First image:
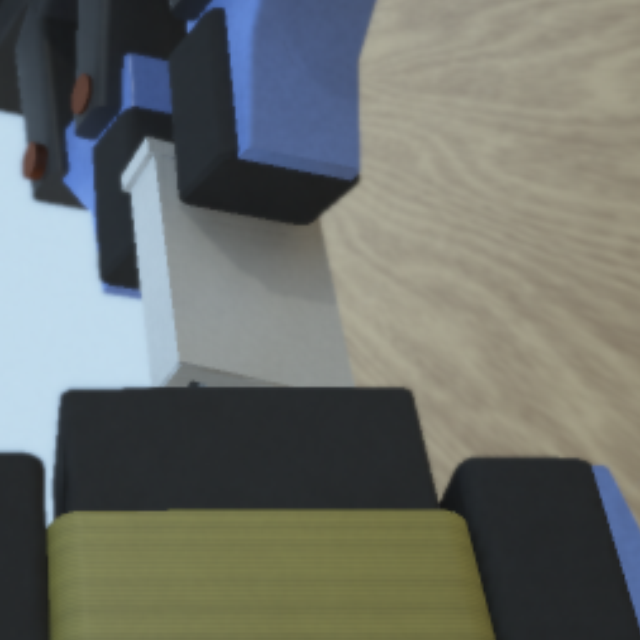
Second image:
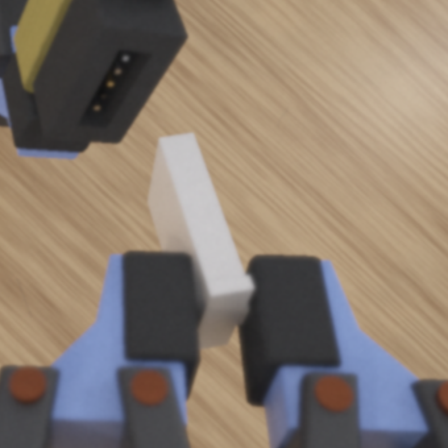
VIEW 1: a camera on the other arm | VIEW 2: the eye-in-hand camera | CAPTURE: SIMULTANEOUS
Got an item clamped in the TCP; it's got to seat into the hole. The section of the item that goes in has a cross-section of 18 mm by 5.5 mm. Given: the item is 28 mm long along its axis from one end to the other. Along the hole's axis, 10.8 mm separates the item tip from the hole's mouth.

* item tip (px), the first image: [255, 400]
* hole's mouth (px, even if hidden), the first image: [224, 438]
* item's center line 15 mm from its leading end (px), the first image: [235, 274]
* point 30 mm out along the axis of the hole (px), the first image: [188, 172]
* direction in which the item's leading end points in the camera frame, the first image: [0.00, 0.78, -0.63]
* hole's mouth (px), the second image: [112, 91]
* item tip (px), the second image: [168, 167]
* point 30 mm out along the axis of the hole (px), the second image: [161, 251]
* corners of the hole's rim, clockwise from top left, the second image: [119, 49], [152, 53], [107, 128], [76, 125]
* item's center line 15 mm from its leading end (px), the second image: [194, 246]
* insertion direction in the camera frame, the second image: [-0.19, -0.82, 0.55]
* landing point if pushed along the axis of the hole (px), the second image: [151, 116]
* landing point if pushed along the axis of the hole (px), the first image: [271, 503]
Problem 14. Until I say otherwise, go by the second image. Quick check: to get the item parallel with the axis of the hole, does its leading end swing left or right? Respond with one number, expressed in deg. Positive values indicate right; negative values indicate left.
0
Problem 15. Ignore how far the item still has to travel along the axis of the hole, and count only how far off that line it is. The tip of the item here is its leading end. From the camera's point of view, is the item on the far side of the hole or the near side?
The far side
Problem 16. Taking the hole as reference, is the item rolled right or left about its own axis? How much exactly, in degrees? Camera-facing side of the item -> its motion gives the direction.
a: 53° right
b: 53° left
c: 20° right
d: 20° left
d
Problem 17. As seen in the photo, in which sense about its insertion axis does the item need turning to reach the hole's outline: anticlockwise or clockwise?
clockwise
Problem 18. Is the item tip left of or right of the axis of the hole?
right
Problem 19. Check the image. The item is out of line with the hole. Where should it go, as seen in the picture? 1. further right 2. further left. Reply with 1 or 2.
2
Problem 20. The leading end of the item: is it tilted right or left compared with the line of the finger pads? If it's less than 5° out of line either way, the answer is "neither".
left
